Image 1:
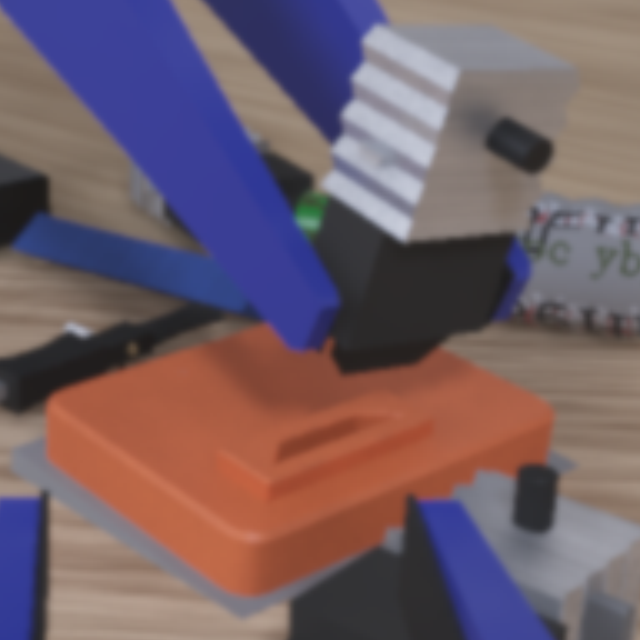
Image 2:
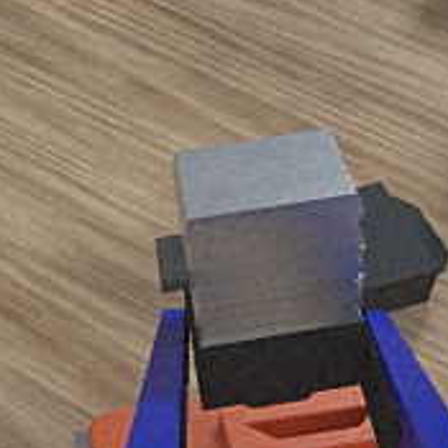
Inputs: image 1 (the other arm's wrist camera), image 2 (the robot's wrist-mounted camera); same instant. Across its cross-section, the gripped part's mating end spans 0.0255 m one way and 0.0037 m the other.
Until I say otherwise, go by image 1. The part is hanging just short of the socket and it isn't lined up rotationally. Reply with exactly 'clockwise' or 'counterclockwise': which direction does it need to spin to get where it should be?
counterclockwise
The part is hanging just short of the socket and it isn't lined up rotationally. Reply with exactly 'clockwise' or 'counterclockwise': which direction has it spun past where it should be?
clockwise
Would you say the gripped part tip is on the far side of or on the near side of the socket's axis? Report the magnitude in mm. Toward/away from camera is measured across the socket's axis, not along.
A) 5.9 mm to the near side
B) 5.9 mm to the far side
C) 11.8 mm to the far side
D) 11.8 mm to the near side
B
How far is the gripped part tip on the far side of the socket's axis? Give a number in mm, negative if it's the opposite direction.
5.9
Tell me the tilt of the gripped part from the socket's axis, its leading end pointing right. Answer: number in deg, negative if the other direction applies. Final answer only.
-9
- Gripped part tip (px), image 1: (375, 366)
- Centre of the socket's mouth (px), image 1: (328, 432)
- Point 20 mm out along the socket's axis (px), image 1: (342, 315)
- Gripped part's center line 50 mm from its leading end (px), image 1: (472, 62)
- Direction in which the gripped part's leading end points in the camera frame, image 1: [-0.20, 0.88, 0.43]
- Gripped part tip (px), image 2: (278, 399)
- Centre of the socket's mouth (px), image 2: (315, 422)
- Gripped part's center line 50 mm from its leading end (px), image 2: (262, 183)
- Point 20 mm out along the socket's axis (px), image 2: (330, 359)
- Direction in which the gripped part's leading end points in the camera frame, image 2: [0.10, 0.78, 0.62]
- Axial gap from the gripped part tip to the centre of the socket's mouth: 9.2 mm
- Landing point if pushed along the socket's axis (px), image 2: (274, 427)
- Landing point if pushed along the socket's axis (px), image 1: (368, 418)
